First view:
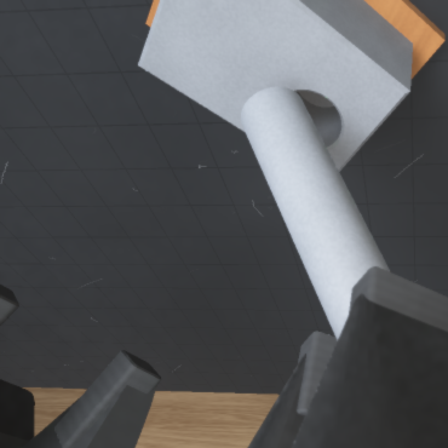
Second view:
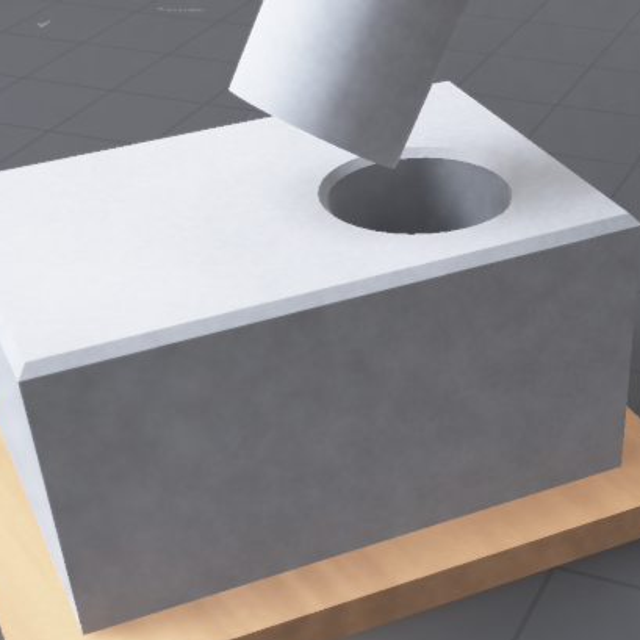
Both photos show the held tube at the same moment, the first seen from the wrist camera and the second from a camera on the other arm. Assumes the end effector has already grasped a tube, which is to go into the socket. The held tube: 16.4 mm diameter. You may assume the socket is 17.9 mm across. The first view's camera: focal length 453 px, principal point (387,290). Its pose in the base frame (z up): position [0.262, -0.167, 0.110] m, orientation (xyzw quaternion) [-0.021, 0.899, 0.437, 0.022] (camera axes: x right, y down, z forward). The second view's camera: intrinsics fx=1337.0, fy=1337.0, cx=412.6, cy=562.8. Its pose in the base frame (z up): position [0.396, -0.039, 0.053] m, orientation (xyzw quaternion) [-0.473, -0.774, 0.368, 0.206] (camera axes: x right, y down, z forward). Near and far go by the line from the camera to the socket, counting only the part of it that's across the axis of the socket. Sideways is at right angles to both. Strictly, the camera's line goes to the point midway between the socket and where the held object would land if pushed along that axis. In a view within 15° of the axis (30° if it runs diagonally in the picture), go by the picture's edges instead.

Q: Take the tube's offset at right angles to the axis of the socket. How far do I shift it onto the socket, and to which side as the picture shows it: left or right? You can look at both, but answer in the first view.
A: 9.4 mm to the right
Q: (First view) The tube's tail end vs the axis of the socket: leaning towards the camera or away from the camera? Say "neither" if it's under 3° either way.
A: neither
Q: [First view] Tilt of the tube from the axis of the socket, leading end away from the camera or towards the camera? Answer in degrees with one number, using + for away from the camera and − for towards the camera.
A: -2
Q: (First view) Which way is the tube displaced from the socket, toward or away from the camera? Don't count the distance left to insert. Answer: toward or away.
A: toward
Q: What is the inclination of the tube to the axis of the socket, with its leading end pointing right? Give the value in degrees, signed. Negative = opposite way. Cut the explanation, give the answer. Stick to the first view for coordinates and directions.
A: -33
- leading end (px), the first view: (273,114)
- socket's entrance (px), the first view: (309,123)
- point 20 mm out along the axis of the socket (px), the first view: (295,168)
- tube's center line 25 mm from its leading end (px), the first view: (309,189)
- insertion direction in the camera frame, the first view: [0.06, -0.78, 0.62]
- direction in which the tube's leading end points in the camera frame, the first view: [-0.43, -0.84, 0.33]
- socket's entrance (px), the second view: (419,188)
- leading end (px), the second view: (313,128)
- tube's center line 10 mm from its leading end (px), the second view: (358,20)
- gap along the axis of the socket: 7.4 mm
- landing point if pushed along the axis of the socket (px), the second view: (319,205)
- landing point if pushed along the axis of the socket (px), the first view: (279,98)
